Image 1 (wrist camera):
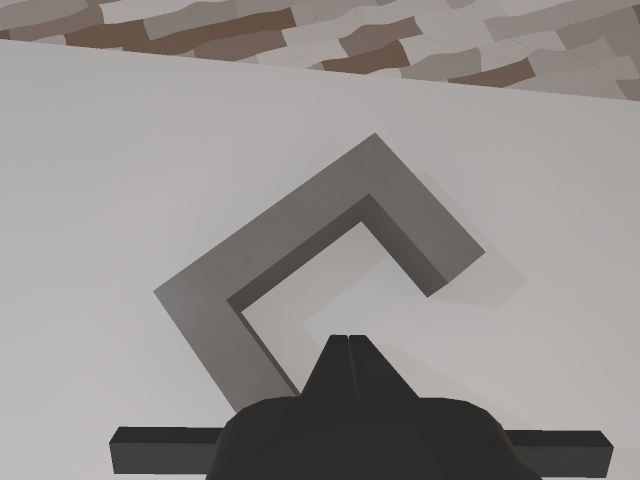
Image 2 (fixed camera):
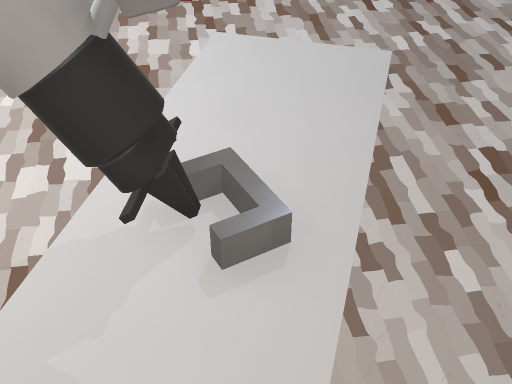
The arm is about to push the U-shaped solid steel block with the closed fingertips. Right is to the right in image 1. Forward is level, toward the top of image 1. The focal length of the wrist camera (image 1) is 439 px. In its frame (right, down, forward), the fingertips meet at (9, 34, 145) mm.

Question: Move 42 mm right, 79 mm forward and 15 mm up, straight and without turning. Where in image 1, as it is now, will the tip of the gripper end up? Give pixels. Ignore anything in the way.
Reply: (465, 109)

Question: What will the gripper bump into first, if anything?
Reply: The U-shaped solid steel block
